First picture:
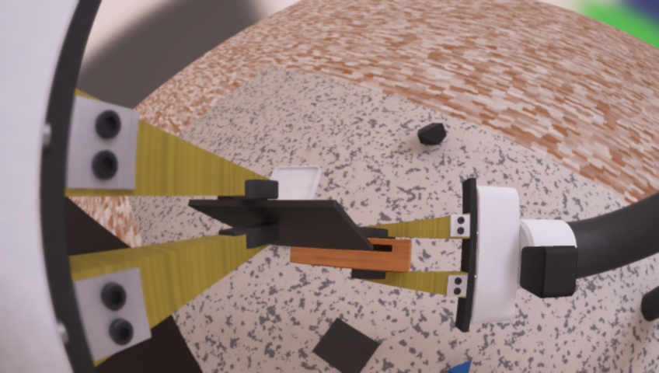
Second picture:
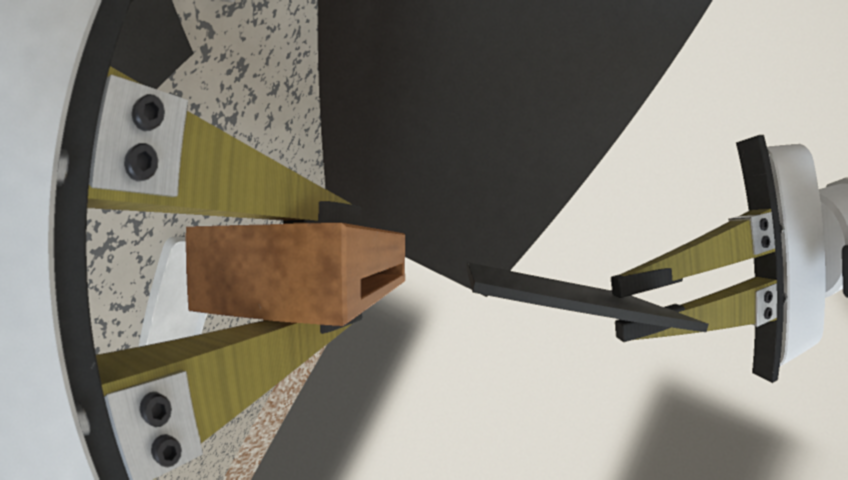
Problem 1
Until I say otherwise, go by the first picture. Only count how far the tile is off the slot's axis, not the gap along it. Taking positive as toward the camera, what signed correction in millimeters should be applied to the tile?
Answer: +7.6 mm
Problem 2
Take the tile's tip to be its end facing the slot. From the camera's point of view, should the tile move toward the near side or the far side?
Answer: Toward the near side.
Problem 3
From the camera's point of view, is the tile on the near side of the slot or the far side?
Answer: The far side.
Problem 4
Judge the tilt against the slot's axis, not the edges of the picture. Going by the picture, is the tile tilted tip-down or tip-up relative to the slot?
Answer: tip-down
